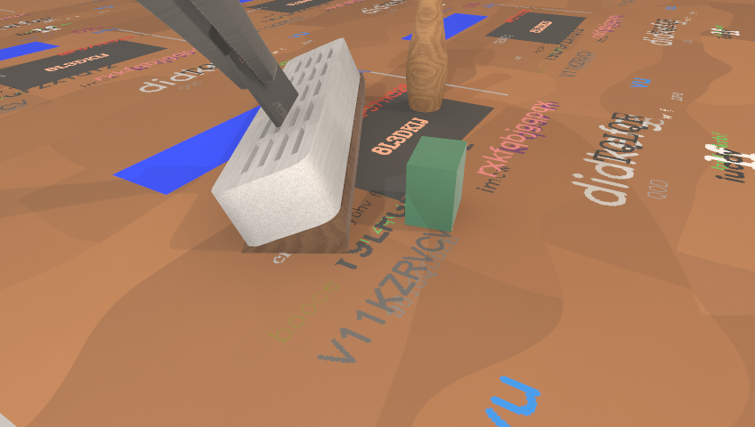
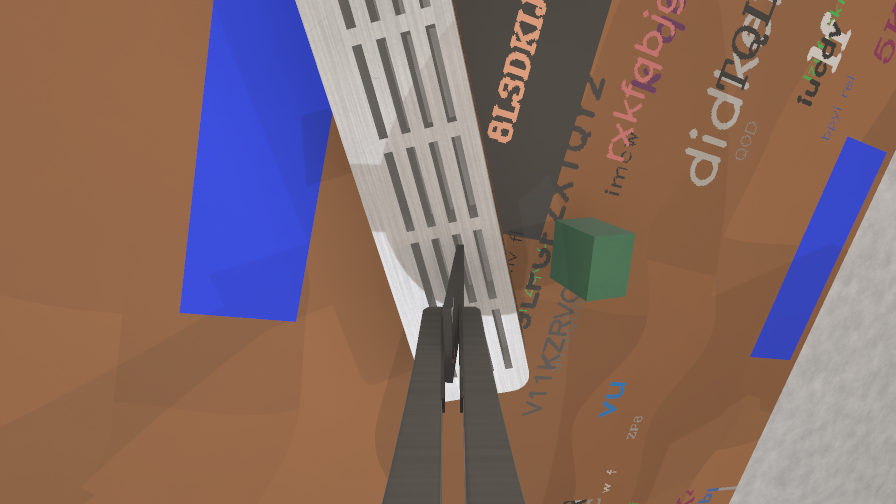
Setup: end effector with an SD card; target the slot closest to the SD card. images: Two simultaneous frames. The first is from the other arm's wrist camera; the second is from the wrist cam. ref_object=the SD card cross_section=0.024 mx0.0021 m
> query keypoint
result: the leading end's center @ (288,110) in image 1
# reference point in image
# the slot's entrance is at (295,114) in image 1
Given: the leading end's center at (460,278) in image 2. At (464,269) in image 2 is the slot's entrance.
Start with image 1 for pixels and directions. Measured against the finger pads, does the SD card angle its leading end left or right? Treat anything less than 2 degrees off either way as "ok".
right

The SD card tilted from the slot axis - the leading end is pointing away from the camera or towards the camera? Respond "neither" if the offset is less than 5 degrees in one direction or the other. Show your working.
If it were straight, the SD card would be seen about 75° from end-on
It's seen about 72° from end-on
Its tail end leans 75 - 72 = 3° towards the camera, so its leading end points away from the camera
So: neither

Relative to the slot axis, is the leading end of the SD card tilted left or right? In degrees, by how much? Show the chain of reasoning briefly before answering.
Leading end at (288,110)
10 mm back along its center line: (273,90)
If it were straight, that would be at (276,88)
The difference has a component of 3.3 px left
At about 2.53 px/mm, that's 3.3 / 2.53 = 1.3 mm
Its tail end leans asin(1.3 / 10) = 7° that way, so its leading end points right
So: 7 degrees right

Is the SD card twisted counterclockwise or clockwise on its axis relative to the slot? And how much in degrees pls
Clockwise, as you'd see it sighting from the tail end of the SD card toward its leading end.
13 degrees clockwise

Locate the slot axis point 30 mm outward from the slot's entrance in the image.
(259,45)

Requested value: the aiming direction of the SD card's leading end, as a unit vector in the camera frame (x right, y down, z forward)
[0.48, 0.69, 0.55]

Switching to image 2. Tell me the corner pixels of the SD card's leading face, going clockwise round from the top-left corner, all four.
(456,244), (464,244), (464,309), (457,308)

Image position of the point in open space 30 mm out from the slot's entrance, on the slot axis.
(464,321)

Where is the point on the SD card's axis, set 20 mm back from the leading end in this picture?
(453,318)

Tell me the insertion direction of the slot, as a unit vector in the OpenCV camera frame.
[0.04, -0.40, 0.91]

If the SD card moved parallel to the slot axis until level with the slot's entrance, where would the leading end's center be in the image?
(460,273)

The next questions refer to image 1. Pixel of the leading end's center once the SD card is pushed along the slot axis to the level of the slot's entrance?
(292,117)

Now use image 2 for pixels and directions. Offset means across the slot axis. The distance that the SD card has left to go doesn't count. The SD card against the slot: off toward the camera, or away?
away
